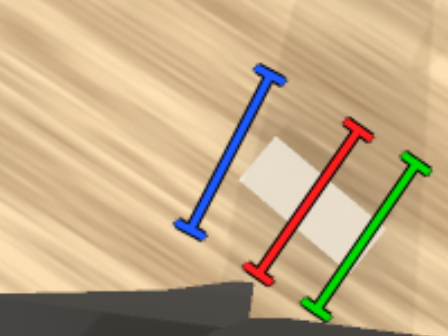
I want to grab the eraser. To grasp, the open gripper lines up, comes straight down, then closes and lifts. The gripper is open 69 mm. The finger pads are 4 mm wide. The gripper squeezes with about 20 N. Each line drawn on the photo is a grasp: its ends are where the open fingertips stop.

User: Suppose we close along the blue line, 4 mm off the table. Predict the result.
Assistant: The fingers miss it, and close on air.
